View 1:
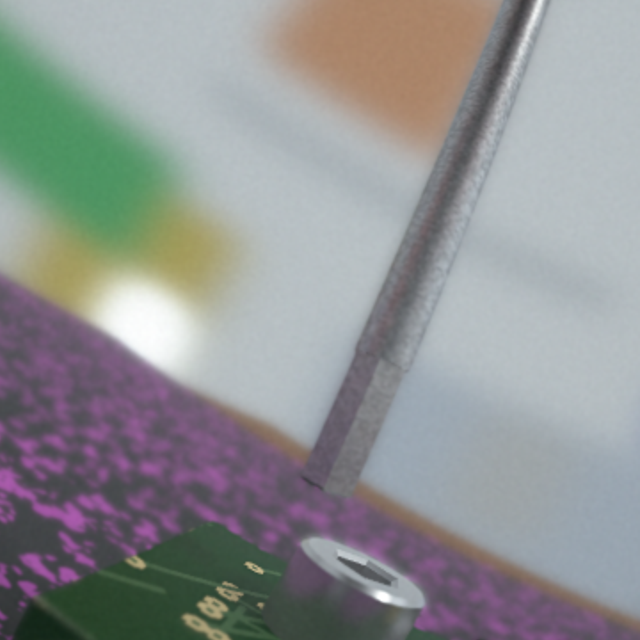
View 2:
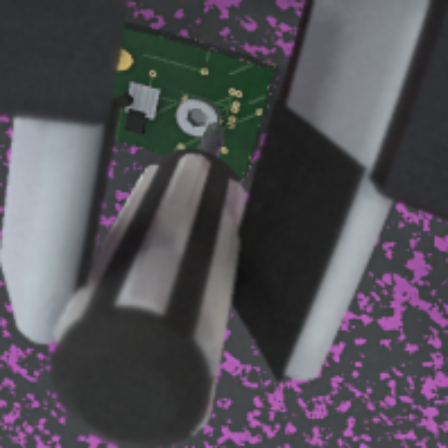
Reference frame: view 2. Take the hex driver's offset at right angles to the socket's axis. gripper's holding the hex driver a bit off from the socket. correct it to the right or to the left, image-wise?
to the left
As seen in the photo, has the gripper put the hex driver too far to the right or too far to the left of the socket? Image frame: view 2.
It has put it too far to the right.
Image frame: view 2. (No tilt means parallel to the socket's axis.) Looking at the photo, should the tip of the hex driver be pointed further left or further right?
It should be pointed further right.
